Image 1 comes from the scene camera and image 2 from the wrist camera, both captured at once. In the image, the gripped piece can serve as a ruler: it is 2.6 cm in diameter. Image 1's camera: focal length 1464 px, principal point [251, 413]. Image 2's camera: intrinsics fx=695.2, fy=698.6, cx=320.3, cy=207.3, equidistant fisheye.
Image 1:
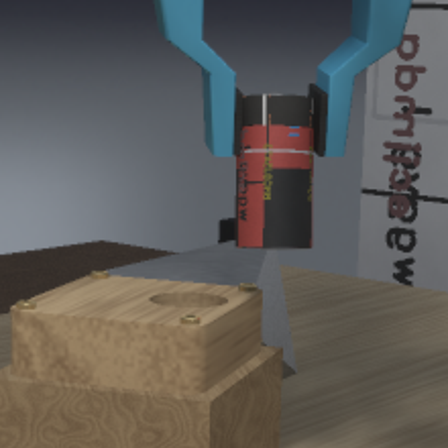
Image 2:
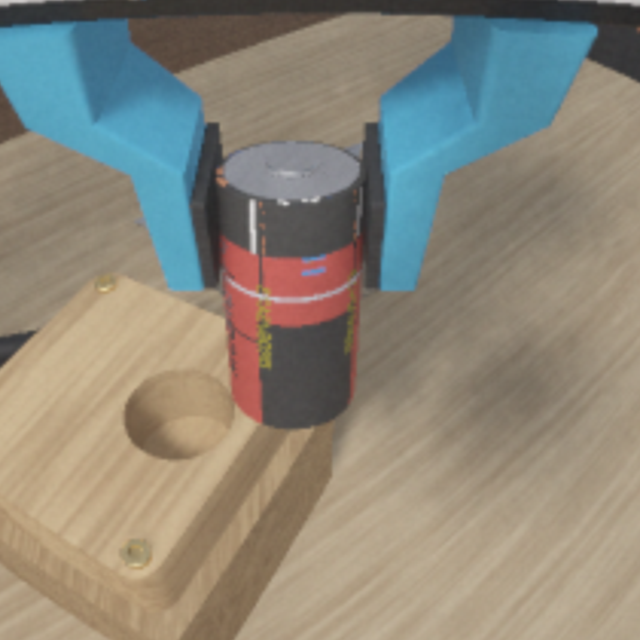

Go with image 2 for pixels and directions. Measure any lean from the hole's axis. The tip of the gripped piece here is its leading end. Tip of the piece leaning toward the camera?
Yes
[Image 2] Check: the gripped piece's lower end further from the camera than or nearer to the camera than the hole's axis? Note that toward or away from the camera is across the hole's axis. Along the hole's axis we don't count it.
Nearer
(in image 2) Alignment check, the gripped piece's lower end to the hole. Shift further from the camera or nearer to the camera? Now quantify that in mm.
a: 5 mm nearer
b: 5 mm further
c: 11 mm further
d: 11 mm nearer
c
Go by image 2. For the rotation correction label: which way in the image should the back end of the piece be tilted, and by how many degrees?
Left, 3°
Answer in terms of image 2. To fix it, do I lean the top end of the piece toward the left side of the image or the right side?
Left side
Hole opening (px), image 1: [188, 299]
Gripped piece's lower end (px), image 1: [273, 248]
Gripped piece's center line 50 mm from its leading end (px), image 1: [275, 98]
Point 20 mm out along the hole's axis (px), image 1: [189, 241]
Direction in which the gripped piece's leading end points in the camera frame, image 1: [-0.01, 1.00, 0.10]
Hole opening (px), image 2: [178, 412]
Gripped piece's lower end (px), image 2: [292, 386]
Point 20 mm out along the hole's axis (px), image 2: [165, 359]
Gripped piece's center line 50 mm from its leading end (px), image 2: [291, 167]
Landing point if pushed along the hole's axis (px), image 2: [294, 435]
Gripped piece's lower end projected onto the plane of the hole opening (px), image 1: [271, 302]
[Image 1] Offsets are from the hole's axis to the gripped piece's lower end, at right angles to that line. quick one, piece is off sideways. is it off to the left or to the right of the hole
to the right
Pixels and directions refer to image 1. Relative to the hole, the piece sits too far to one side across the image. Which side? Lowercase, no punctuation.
right
